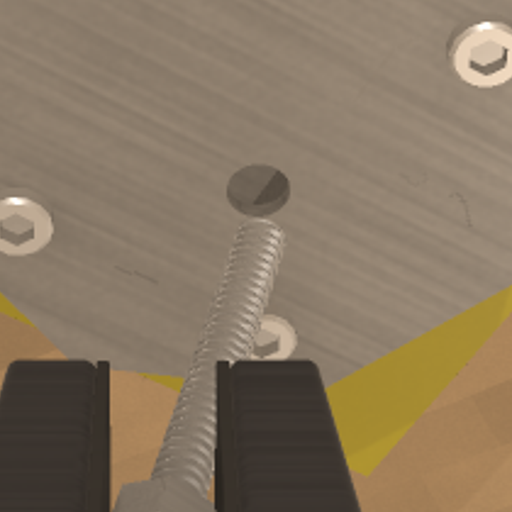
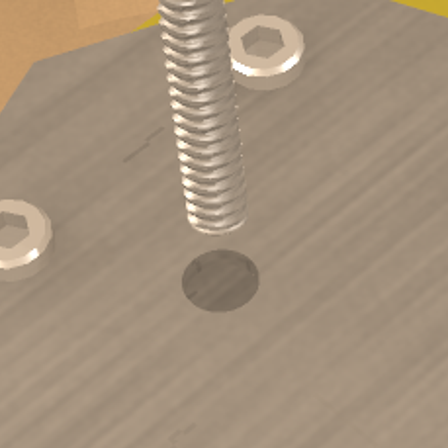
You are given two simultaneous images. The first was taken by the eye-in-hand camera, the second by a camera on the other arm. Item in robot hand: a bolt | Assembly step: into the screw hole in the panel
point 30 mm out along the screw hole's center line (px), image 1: x=278, y=462

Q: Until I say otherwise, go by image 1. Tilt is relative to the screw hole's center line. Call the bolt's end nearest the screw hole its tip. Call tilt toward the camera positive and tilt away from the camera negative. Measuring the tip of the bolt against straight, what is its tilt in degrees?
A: +3°

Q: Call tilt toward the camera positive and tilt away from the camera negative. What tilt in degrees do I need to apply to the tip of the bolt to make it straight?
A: -3°
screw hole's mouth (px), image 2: x=220, y=280
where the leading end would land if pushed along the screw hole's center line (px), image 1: x=258, y=184
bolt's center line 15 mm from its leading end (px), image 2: x=191, y=6

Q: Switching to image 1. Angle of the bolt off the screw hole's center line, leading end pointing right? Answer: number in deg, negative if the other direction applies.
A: 15

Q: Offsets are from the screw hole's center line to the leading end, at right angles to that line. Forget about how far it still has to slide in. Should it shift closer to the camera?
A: No
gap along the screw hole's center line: 6.7 mm
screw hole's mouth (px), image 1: x=258, y=190
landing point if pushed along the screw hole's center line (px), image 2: x=229, y=282
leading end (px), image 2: x=218, y=218
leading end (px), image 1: x=262, y=235
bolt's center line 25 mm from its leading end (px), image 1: x=178, y=485
